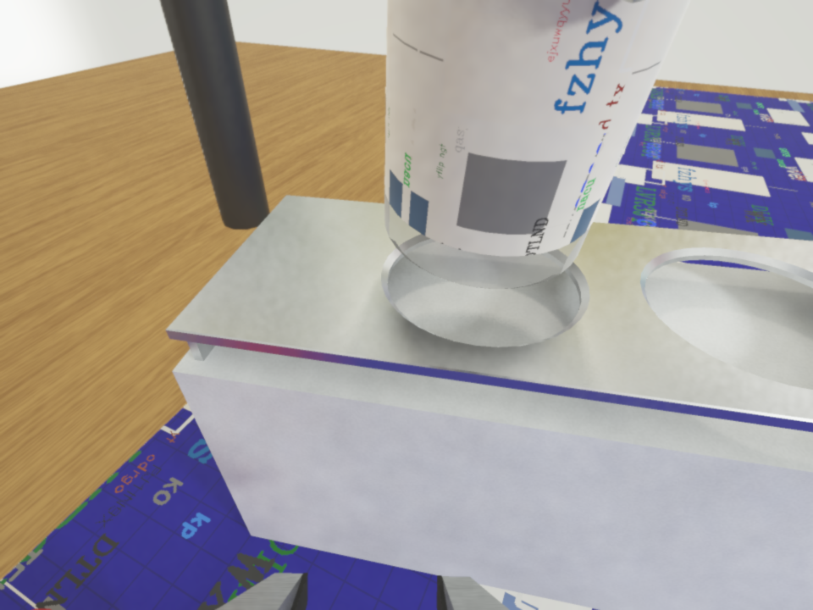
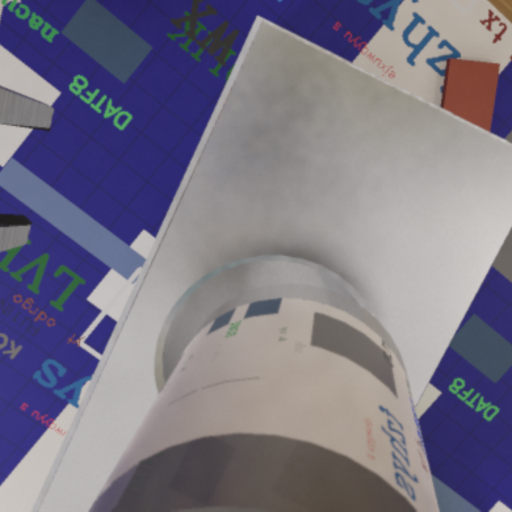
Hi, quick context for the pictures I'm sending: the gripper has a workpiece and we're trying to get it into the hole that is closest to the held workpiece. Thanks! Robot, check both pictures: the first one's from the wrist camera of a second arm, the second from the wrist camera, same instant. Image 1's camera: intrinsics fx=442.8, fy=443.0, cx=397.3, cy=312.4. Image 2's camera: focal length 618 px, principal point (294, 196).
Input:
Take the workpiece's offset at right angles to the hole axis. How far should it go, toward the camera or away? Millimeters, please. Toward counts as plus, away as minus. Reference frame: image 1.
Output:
+4.5 mm
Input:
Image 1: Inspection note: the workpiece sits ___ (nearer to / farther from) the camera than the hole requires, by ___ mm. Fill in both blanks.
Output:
Farther from, 4.5 mm
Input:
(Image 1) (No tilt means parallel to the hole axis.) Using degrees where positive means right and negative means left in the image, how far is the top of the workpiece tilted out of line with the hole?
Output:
4°
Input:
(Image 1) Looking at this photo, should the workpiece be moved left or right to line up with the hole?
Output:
It should be moved right.
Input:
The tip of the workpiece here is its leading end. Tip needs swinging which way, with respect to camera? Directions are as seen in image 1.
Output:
Toward the camera.
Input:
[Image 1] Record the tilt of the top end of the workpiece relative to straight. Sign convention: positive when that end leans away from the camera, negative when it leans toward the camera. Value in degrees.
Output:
-8°
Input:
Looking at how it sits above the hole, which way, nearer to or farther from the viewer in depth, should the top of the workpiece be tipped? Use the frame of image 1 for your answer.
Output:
Away from the viewer
